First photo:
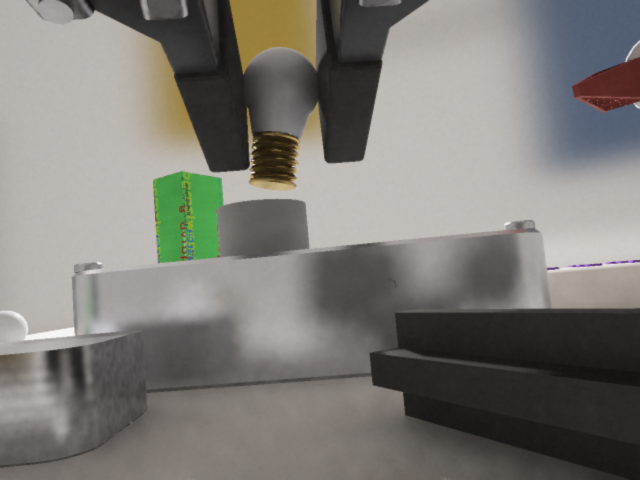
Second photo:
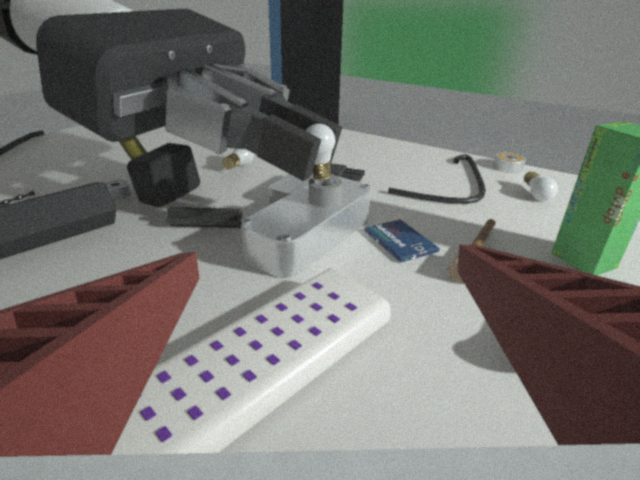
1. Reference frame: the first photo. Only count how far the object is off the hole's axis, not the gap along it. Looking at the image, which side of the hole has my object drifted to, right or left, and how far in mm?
Right, 3 mm

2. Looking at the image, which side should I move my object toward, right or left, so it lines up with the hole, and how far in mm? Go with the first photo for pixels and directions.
Left, 3 mm

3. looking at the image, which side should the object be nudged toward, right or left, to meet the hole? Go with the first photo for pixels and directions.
left

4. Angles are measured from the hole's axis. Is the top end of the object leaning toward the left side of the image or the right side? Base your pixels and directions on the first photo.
Right side

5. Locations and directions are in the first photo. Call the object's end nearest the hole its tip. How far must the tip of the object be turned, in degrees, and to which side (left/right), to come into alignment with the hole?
10 degrees, right

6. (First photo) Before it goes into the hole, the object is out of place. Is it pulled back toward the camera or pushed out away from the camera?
Pulled back

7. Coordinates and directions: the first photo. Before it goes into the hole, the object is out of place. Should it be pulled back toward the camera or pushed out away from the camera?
Pushed out
